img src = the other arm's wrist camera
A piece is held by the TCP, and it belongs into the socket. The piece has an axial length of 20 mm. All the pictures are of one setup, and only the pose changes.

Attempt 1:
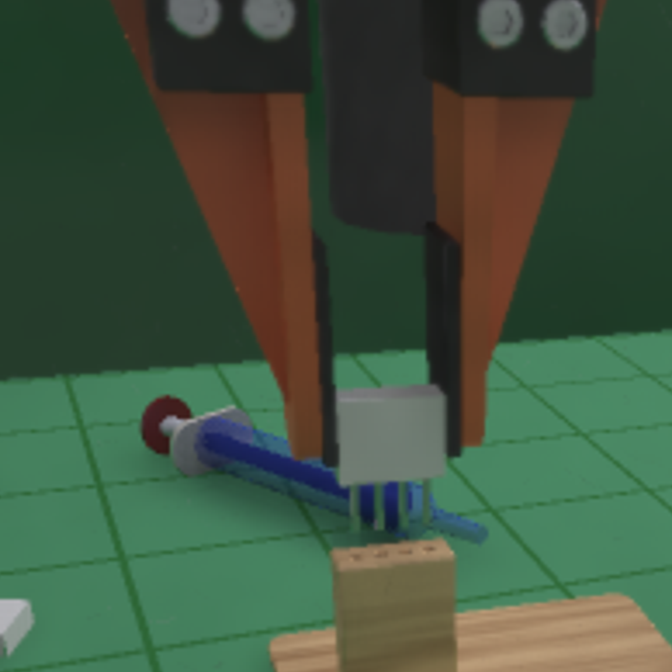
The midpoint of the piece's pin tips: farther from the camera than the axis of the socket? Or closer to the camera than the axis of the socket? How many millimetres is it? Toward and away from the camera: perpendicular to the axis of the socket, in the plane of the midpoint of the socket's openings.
0.0 mm
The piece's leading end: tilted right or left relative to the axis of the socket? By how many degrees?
0°
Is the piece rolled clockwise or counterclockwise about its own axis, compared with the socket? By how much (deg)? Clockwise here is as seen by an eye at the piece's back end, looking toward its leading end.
0°
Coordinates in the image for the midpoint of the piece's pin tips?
x=392, y=527
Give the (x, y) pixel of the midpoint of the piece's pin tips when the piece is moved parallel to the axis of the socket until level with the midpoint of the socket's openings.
x=392, y=552
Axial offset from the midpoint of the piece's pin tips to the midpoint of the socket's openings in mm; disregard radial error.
4.0 mm

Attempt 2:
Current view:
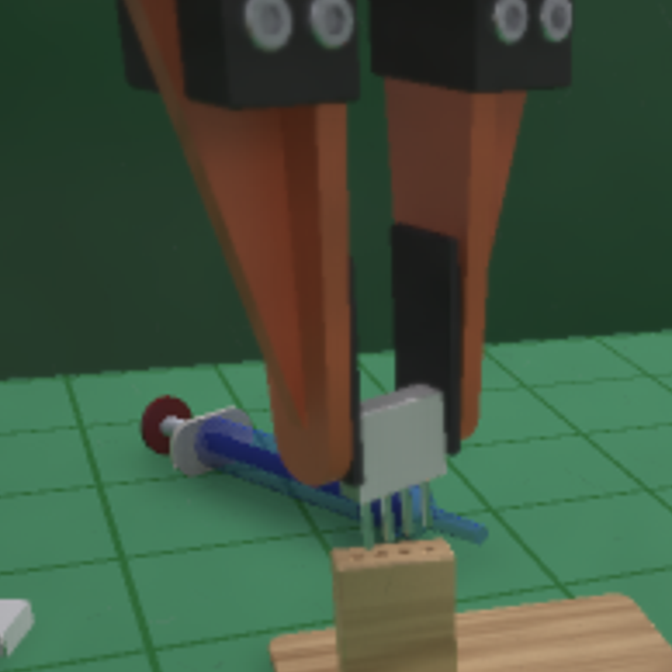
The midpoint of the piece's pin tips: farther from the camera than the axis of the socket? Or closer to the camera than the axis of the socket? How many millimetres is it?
closer, 3.8 mm
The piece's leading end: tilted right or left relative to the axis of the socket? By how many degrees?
right, 2°
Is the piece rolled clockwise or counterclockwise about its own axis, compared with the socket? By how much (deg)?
counterclockwise, 26°
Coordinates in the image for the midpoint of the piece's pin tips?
x=399, y=536
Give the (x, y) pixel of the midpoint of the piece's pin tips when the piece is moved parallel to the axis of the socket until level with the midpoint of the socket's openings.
x=400, y=563
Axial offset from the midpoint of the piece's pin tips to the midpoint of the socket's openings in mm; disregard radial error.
4.3 mm

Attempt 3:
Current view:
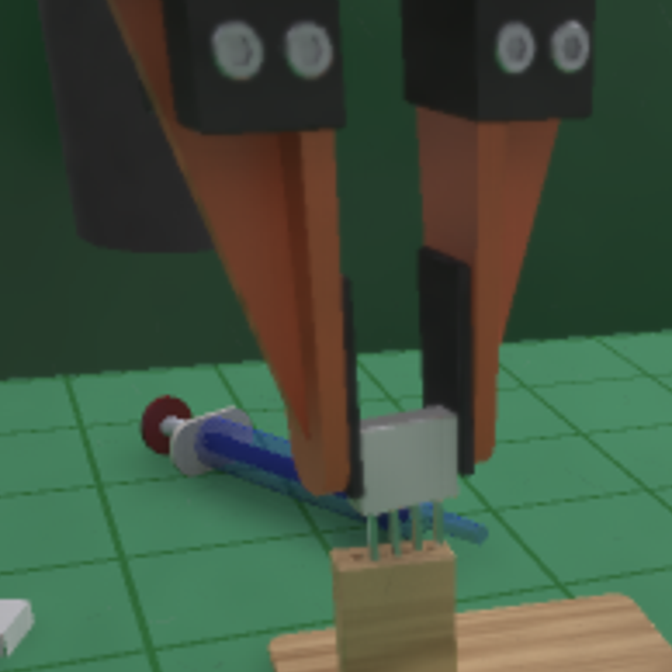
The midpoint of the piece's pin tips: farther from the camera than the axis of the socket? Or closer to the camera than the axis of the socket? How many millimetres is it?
closer, 1.5 mm
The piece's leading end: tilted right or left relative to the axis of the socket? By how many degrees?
right, 1°
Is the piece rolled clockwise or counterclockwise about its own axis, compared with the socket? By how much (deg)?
counterclockwise, 14°
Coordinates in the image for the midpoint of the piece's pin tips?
x=406, y=552
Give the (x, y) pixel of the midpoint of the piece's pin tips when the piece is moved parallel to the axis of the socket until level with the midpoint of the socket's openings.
x=407, y=556
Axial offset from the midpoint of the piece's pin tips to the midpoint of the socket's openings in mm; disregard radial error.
0.8 mm

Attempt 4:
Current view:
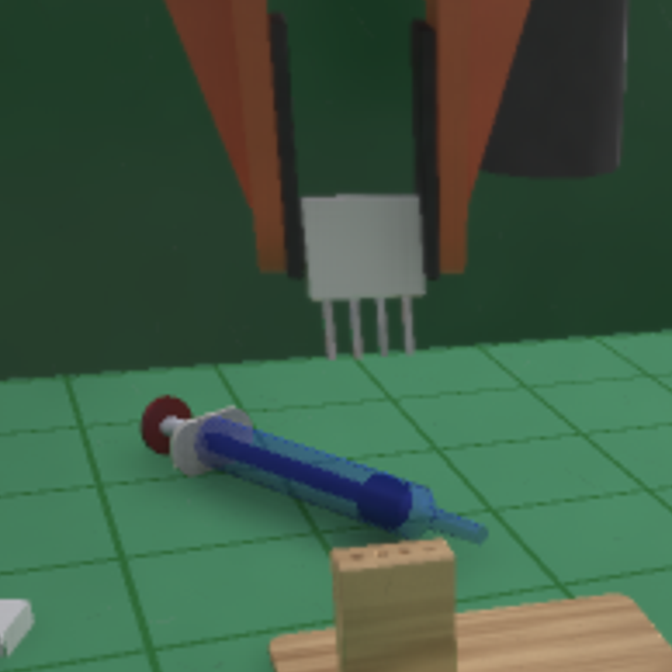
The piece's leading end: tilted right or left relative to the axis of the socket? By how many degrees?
right, 2°
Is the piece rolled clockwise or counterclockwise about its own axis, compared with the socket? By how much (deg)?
clockwise, 1°
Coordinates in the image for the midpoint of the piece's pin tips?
x=371, y=357
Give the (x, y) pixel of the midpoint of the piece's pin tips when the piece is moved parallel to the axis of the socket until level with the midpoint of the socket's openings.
x=379, y=552
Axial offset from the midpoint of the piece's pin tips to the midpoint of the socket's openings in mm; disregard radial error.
29.2 mm

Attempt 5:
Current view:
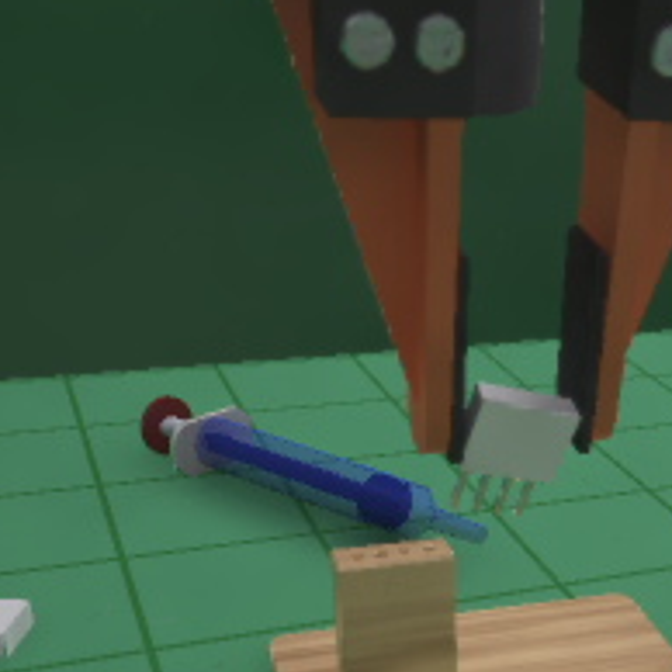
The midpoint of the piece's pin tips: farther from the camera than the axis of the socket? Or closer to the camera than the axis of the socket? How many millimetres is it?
farther, 6.4 mm
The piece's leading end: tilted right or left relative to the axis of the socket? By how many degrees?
left, 18°
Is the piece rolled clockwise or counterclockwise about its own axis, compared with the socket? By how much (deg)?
0°
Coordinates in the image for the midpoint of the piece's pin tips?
x=484, y=510
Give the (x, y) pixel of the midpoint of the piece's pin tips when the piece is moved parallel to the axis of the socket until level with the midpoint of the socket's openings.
x=484, y=534
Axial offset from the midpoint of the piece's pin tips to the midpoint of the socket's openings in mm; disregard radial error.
4.0 mm

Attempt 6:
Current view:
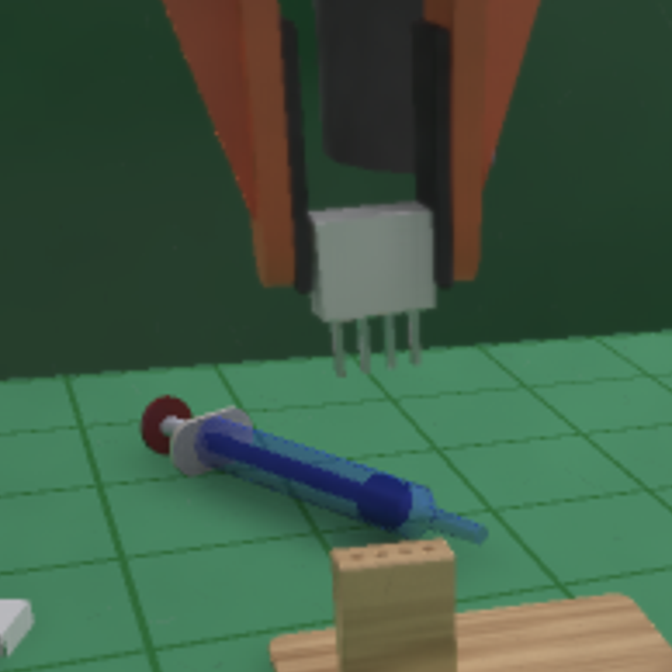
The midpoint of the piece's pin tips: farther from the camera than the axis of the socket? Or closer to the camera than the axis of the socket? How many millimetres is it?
closer, 5.2 mm
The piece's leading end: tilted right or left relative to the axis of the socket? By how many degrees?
right, 2°
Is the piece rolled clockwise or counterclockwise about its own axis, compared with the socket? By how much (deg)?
counterclockwise, 10°
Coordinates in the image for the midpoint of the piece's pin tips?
x=378, y=369
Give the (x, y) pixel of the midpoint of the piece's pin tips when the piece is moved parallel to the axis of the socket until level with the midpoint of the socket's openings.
x=386, y=568
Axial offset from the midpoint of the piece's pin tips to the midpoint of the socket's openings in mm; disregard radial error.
29.1 mm

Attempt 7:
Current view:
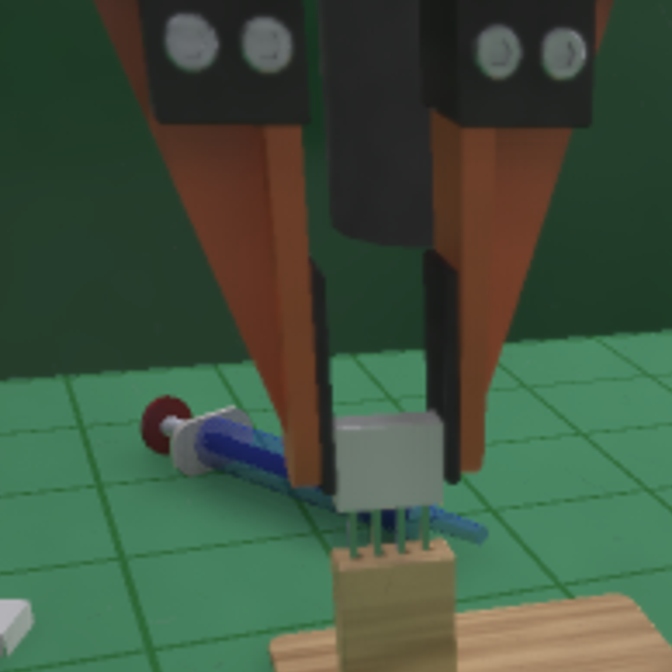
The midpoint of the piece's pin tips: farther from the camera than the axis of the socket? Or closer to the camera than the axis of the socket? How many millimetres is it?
closer, 1.9 mm
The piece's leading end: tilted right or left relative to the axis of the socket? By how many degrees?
left, 1°
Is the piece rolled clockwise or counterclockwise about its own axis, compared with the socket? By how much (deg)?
0°
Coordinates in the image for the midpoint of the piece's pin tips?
x=389, y=553
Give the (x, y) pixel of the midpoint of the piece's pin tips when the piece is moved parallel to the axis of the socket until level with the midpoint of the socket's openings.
x=389, y=558
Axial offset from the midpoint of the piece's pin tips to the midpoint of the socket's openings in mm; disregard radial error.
0.8 mm

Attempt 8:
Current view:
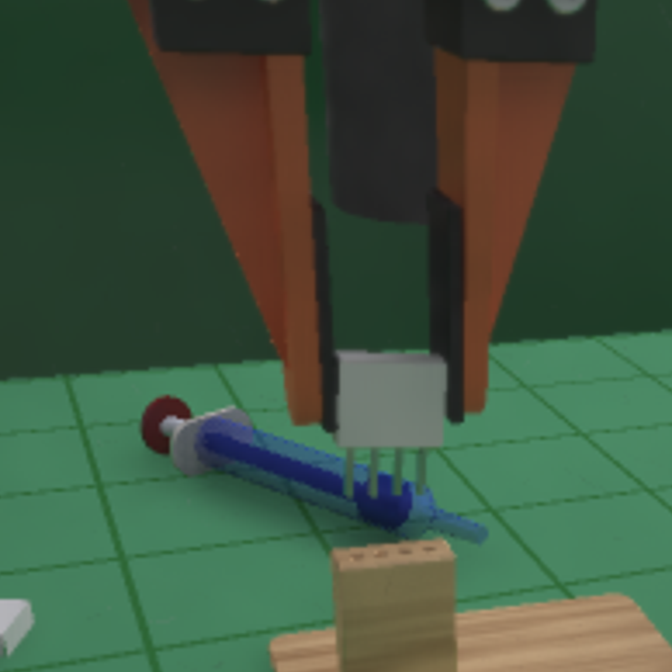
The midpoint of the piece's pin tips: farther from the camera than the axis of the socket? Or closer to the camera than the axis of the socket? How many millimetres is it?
farther, 3.4 mm
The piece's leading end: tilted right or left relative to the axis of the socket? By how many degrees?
left, 4°
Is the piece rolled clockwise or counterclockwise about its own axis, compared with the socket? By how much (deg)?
0°
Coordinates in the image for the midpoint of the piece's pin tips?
x=384, y=494
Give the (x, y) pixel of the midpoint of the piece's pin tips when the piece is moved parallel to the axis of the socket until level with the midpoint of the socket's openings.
x=386, y=542
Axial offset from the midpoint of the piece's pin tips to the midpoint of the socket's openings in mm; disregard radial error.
7.7 mm
